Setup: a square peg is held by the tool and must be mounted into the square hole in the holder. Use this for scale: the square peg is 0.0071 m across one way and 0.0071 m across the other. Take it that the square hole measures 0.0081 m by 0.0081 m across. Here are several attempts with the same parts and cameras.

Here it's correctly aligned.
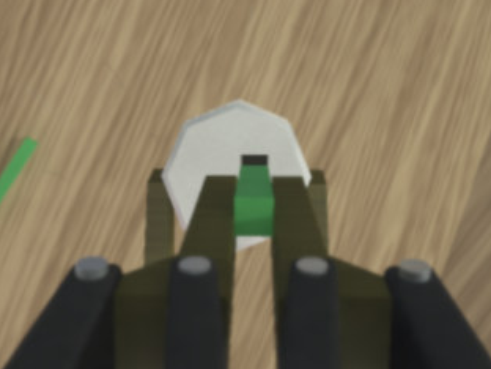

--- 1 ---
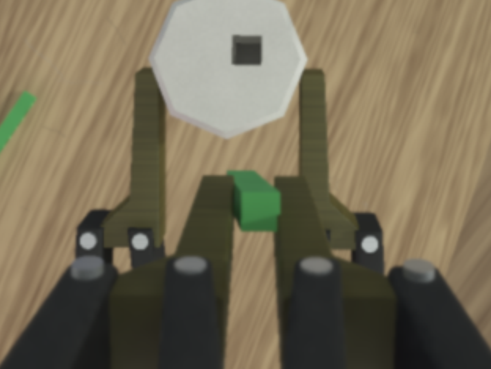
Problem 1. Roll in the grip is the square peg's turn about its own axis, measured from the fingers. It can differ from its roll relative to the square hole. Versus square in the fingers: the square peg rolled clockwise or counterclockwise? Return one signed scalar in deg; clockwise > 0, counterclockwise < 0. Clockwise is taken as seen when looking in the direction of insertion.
0.0
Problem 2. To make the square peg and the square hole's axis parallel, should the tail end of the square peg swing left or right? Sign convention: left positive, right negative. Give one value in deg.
6.4
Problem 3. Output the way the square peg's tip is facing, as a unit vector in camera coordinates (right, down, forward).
[-0.10, 0.08, 0.99]

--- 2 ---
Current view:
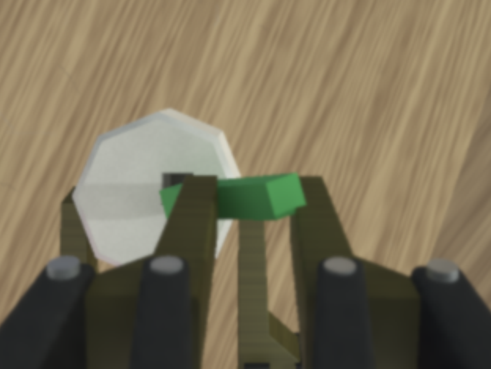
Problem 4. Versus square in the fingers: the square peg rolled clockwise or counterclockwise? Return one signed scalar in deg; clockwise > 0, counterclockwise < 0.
-18.2
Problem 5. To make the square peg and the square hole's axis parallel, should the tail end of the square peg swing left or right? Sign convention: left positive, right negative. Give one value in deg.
28.3
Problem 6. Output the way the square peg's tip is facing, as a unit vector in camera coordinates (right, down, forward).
[-0.48, 0.18, 0.86]

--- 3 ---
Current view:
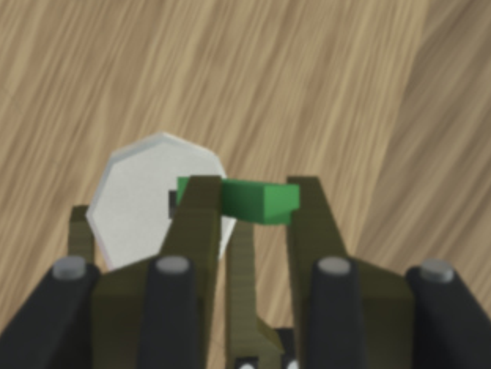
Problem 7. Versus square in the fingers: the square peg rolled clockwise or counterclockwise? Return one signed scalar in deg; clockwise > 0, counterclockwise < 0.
-1.3
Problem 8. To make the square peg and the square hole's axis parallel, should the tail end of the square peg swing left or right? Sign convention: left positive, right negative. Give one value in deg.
13.9
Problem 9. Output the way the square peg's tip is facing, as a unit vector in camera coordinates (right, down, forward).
[-0.40, 0.12, 0.91]

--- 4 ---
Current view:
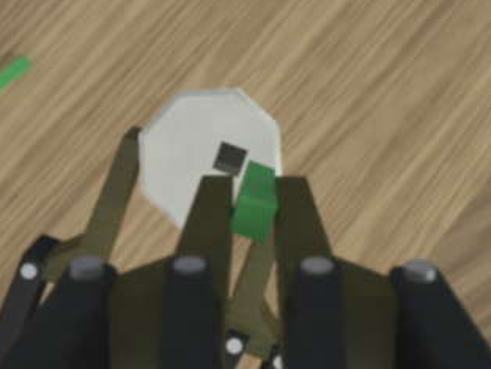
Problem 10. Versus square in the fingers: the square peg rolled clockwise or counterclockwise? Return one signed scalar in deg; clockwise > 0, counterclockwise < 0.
19.4
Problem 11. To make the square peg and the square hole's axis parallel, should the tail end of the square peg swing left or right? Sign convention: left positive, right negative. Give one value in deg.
-1.2
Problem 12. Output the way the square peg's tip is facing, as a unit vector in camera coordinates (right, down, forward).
[0.01, 0.03, 1.00]

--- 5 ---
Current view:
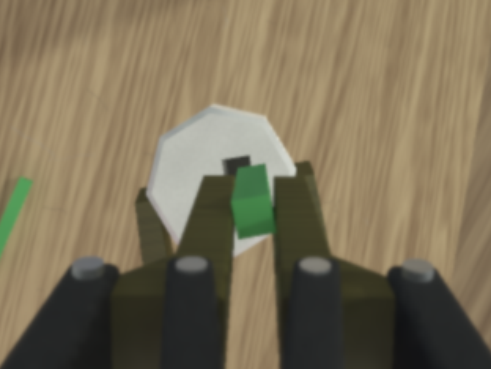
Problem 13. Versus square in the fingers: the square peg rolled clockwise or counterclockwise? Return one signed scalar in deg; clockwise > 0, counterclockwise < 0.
-10.6
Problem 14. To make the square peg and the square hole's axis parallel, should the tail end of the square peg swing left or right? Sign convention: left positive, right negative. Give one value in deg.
0.0
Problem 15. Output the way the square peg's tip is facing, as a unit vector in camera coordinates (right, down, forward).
[-0.01, 0.04, 1.00]

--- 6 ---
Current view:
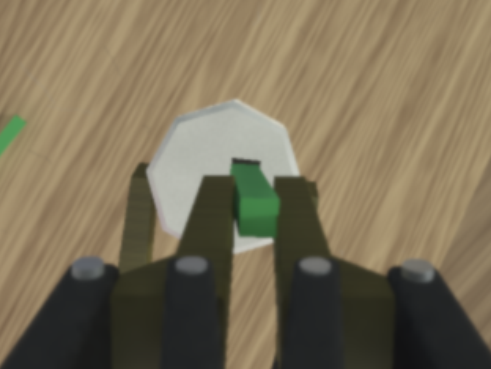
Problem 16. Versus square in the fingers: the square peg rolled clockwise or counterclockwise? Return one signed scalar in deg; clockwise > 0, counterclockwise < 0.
2.4
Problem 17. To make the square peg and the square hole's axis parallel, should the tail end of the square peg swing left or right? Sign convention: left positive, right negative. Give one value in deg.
3.9
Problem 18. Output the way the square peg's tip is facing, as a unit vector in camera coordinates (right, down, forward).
[-0.08, 0.04, 1.00]

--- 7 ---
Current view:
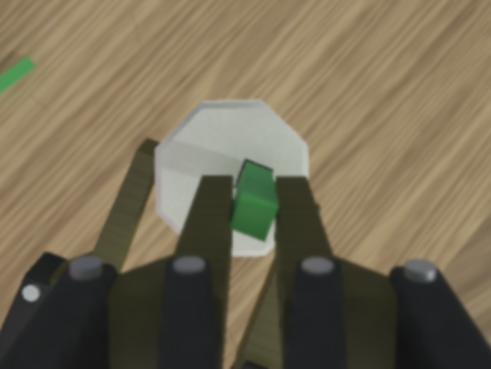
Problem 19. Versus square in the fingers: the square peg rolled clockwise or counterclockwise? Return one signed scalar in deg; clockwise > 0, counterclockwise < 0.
20.7
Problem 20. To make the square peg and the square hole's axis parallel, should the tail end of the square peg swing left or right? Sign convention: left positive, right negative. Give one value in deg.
-0.2
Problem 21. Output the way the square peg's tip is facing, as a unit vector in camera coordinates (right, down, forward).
[-0.01, 0.04, 1.00]
